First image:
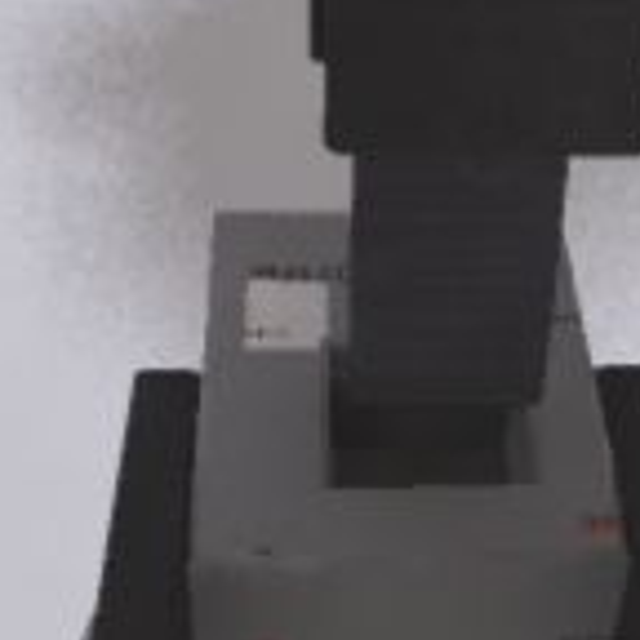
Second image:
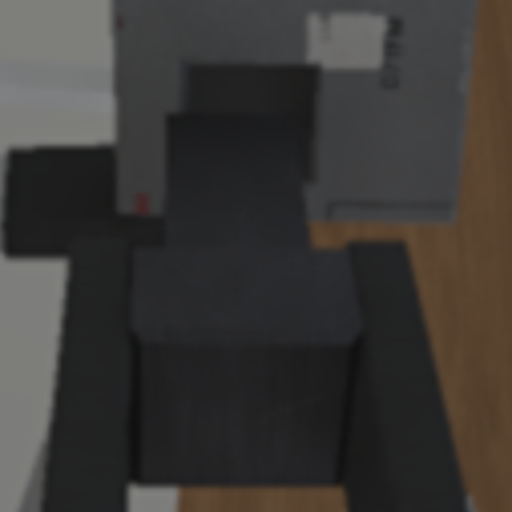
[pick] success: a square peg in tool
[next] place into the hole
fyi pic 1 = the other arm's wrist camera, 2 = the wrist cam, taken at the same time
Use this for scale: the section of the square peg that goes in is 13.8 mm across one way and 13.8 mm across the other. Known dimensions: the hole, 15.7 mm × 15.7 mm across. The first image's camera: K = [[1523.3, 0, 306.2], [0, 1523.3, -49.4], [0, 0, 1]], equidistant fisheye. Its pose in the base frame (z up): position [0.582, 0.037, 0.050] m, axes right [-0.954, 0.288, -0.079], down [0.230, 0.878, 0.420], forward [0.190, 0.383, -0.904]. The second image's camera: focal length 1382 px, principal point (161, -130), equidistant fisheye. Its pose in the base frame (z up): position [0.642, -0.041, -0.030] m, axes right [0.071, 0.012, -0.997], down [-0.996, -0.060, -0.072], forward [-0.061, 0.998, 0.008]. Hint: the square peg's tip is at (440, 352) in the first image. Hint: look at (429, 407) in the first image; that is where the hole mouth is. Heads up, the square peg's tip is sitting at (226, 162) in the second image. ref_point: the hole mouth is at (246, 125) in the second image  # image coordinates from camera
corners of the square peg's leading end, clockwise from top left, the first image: (358, 302), (515, 304), (529, 405), (358, 405)
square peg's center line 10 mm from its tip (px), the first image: (447, 243)
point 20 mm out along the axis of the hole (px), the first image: (443, 210)
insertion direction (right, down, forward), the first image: [0.00, 0.88, 0.48]
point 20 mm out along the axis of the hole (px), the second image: (237, 222)
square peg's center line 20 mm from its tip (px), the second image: (233, 269)
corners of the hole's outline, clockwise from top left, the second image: (178, 63), (316, 67), (311, 183), (179, 179)
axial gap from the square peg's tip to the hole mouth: 7.8 mm
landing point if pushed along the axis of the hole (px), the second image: (230, 127)
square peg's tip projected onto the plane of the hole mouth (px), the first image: (434, 424)

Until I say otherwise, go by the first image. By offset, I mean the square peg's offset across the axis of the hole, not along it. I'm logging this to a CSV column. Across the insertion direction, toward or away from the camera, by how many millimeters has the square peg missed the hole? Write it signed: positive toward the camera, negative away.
1.8

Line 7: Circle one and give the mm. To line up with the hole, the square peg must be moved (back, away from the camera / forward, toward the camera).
Back, away from the camera, 1.8 mm

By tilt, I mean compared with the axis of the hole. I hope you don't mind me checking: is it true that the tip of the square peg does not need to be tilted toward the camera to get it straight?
Yes

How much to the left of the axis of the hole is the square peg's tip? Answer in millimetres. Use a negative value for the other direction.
-0.5

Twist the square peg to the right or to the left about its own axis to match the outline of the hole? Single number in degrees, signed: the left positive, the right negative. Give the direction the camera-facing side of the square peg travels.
-1.7

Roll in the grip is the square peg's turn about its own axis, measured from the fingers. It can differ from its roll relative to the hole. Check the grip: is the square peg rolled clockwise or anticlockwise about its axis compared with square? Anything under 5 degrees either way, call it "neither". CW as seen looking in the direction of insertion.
neither
